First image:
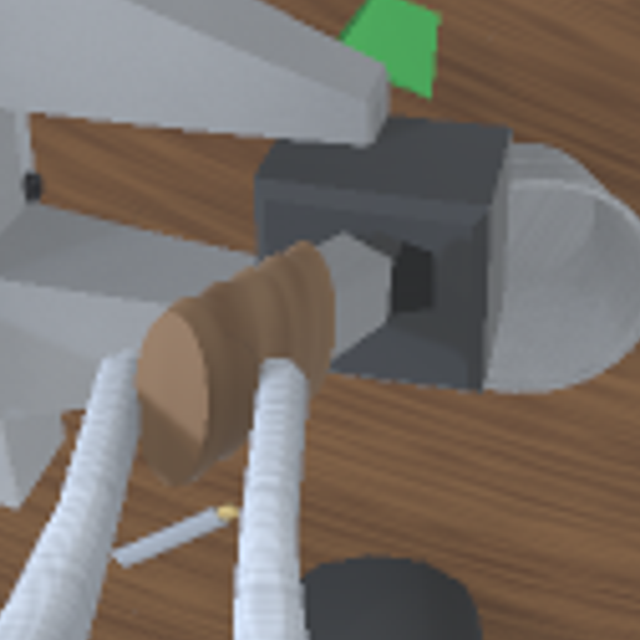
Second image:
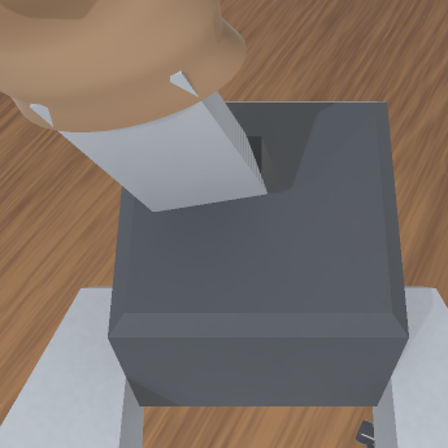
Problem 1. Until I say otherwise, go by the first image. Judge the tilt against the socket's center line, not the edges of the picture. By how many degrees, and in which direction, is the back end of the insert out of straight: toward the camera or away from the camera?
14°, toward the camera

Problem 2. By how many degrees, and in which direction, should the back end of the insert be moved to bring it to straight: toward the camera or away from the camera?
14°, away from the camera

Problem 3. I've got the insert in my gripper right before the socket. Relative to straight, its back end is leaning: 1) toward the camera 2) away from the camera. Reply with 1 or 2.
1

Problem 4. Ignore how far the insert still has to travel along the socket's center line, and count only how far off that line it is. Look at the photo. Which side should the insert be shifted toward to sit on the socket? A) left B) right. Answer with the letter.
B

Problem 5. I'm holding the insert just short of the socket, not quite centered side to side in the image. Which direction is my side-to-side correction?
Rightward.

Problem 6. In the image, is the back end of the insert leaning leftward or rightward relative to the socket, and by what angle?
Leftward, 16°
